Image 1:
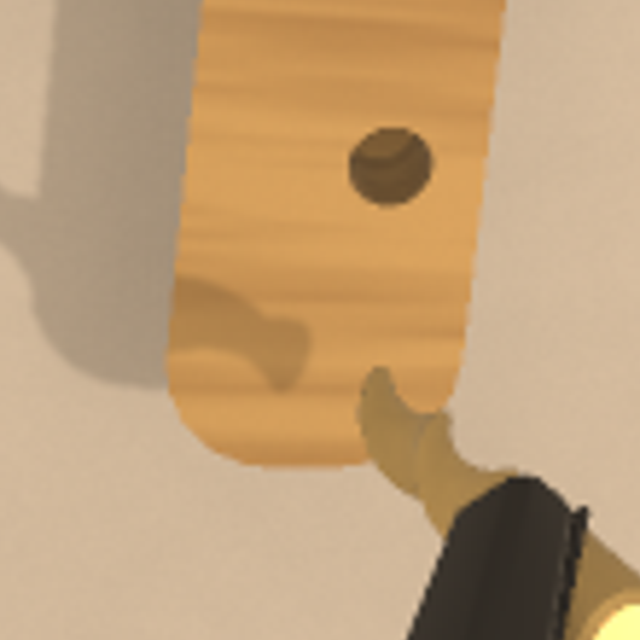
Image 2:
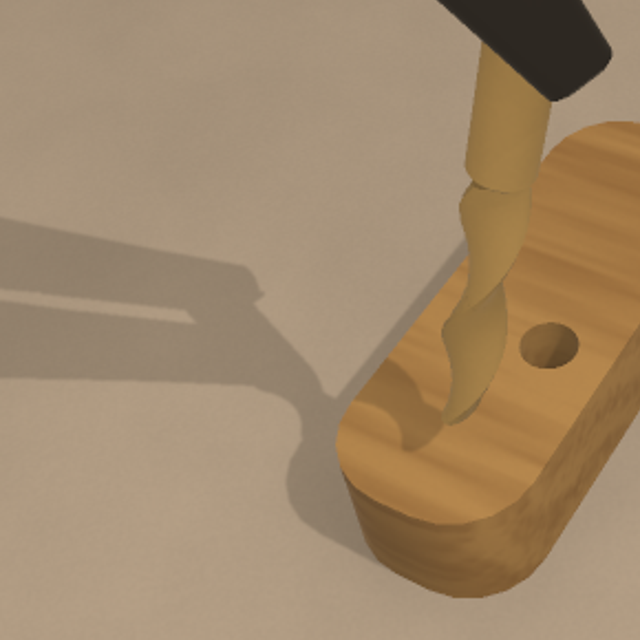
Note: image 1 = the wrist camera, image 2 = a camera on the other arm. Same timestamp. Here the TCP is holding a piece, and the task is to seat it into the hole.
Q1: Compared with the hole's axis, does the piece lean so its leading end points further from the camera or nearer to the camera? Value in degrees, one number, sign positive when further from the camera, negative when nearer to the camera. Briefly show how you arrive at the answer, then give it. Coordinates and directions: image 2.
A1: If it were straight, the piece would be seen about 38° from end-on
It's seen about 41° from end-on
Its tail end leans 41 - 38 = 3° further from the camera, so its leading end points nearer to the camera
So: -3
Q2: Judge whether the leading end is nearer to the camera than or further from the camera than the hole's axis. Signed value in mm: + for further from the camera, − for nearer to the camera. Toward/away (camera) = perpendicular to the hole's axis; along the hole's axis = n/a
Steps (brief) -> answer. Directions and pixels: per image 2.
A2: Image 2: leading end at [462, 405], hole at [549, 345]
Image 1: leading end at [377, 405], hole at [390, 166]
Let g be the gap along the axis, d the offset away from image 2's camera, and s the offset to the right in image 2
s ≈ -12.1 mm
In image 2 it looks -5.9 mm out along the axis: 0.64 g + 0.77 d + 0.04 s = -5.9
In image 1 it looks 21.5 mm out along the axis: 0.3 g - 0.9 d - 0.32 s = 21.5
Solving: g = 10.8 mm, d = -16.0 mm
So: -16.0
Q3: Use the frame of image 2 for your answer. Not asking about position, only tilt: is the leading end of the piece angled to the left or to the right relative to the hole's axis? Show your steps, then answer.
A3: Leading end at [462, 405]
30 mm back along its center line: [492, 220]
If it were straight, that would be at [426, 231]
The difference has a component of 67.2 px to the right
At about 9.56 px/mm, that's 67.2 / 9.56 = 7.0 mm
Its tail end leans asin(7.0 / 30) = 13° that way, so its leading end points to the left
So: left
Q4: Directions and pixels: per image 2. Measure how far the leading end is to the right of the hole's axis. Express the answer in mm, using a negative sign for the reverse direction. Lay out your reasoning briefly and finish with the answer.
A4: Leading end at [462, 405], hole at [549, 345]
Gap along the axis ≈ 10.7 mm
Pushed straight in, it lands at [472, 456]
Its miss has a component of 92.7 px to the left
Scale that way ≈ 7.65 px/mm
Offset = 92.7 / 7.65 = 12.1 mm
So: -12.1
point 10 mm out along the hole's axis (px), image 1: [397, 198]
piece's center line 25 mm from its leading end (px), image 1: [452, 477]
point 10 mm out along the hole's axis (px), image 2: [543, 296]
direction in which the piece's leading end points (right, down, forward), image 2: [-0.15, 0.69, 0.71]
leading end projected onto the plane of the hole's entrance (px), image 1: [370, 361]
